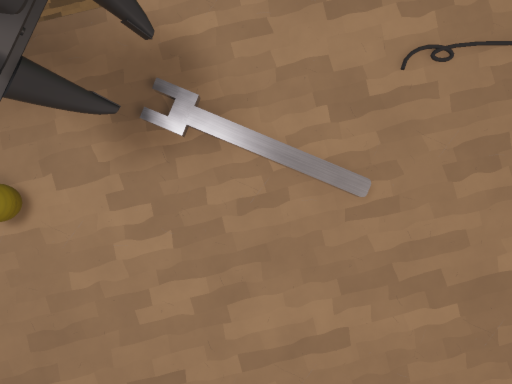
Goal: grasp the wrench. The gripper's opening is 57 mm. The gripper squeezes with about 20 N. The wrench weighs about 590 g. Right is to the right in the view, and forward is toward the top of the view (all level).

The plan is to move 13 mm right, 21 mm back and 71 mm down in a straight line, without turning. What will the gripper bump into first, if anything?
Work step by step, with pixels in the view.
Path of the gripper's tip: (133, 72) to (173, 119)
Height above the table: 99 mm to 28 mm
Nothing is in the way.
Answer: Nothing
